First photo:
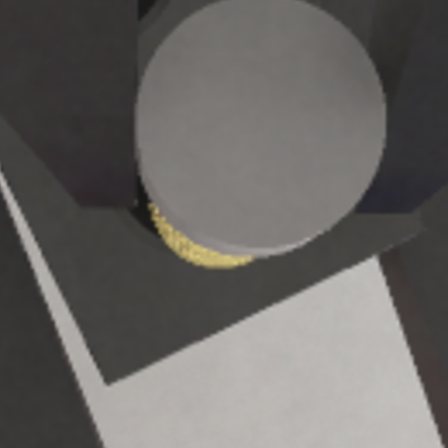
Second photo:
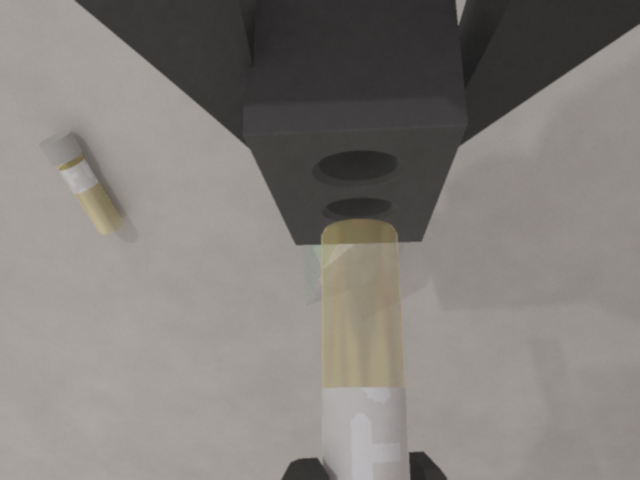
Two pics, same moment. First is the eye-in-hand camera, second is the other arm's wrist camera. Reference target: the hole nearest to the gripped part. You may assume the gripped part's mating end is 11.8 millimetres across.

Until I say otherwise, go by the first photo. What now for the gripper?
Move the gripped part 2.0 mm to the left and 3.8 mm toward the top of the picture. Then push it straight in.
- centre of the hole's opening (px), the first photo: x=191, y=167
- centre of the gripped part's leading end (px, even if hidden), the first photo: x=219, y=197
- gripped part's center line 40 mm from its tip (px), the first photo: x=251, y=140
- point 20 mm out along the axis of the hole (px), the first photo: x=199, y=140
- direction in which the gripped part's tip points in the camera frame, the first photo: [-0.02, -0.07, 1.00]
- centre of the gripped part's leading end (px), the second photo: x=358, y=229
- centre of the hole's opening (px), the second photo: x=358, y=171
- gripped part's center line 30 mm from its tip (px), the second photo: x=364, y=433
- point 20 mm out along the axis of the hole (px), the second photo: x=361, y=286
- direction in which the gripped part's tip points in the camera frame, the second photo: [-0.01, -0.96, 0.28]
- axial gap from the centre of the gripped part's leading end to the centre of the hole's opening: 11.8 mm
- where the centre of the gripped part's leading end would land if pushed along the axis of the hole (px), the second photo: x=357, y=160
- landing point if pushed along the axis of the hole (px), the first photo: x=213, y=209

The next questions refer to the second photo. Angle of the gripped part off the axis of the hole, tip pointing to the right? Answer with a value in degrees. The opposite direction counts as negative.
0

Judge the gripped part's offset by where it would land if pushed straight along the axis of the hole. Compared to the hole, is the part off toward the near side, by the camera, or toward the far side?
Toward the near side, 4.3 mm.

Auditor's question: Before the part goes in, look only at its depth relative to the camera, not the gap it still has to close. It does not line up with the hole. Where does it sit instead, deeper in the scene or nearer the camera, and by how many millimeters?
Nearer the camera, 4.3 mm

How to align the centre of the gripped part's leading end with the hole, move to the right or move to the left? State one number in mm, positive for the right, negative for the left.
0.2

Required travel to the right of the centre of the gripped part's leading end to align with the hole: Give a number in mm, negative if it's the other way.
0.2
